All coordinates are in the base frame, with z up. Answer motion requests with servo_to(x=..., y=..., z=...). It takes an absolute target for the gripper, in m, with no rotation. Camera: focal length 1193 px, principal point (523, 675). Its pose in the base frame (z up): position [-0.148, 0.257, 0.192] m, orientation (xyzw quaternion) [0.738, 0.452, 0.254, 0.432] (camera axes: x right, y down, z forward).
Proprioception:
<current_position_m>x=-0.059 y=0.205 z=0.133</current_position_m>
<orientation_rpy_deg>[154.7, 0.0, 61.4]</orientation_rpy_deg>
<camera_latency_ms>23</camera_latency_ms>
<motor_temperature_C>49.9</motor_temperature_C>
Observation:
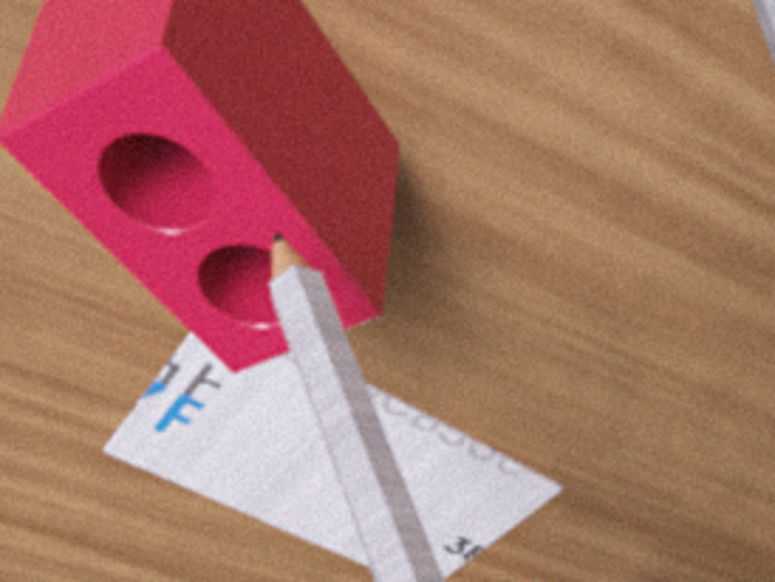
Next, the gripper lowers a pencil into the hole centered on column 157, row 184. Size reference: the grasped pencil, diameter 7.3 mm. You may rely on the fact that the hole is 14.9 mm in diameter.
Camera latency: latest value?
23 ms
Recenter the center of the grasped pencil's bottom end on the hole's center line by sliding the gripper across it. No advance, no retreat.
servo_to(x=-0.067, y=0.191, z=0.133)
